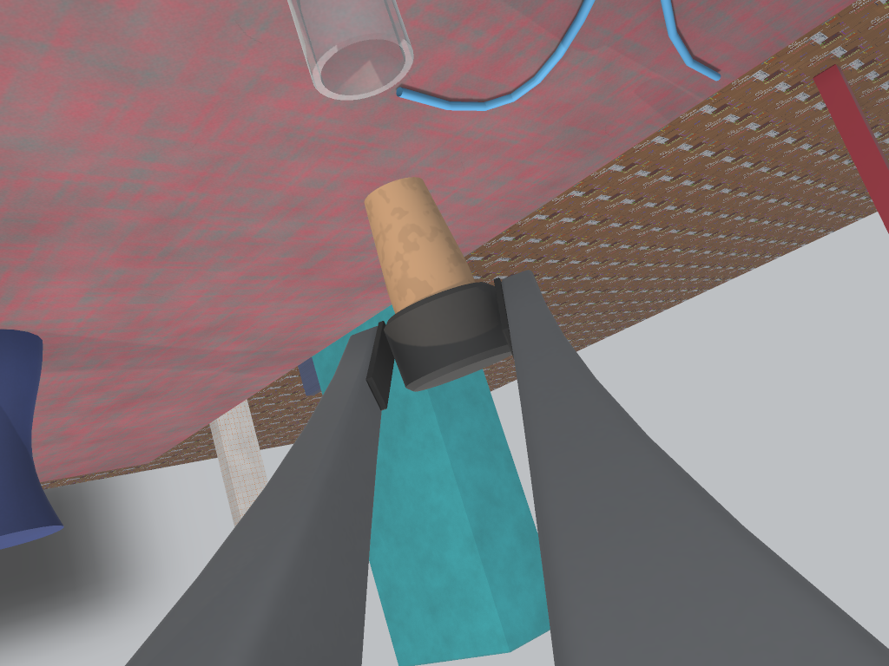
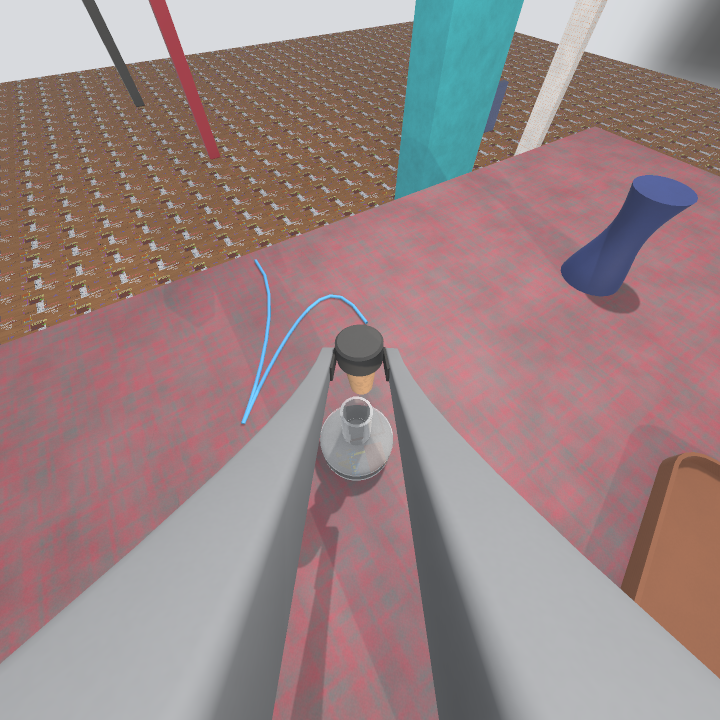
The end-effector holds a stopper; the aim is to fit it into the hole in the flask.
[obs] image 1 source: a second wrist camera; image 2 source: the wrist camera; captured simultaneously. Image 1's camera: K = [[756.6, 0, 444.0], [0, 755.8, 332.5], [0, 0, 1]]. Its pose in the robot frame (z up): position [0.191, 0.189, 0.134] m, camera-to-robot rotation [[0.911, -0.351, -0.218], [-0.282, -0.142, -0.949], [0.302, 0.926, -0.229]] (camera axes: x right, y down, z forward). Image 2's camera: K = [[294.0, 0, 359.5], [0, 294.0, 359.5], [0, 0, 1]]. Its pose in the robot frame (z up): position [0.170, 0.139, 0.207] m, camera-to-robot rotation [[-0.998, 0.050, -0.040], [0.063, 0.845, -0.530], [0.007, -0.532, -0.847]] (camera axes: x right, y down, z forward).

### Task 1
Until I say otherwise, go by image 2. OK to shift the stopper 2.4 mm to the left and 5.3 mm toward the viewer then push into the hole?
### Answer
No. Swing the stopper's rear end 2° to the right and 6° toward the viewer, pivoting on its leading end. Then make that move, and slide it straight in.
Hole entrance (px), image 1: [363, 68]
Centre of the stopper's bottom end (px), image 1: [394, 192]
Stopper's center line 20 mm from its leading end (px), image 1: [436, 302]
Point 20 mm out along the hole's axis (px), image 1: [398, 174]
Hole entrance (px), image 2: [356, 411]
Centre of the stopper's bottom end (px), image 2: [361, 385]
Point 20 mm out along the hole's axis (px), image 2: [356, 395]
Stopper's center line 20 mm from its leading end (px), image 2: [360, 359]
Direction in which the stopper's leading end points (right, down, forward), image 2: [0.03, 0.61, 0.79]
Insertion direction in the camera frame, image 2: [-0.01, 0.53, 0.85]
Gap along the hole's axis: 20.3 mm
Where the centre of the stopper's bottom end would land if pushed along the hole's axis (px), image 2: [361, 402]
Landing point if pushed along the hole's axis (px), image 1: [360, 89]
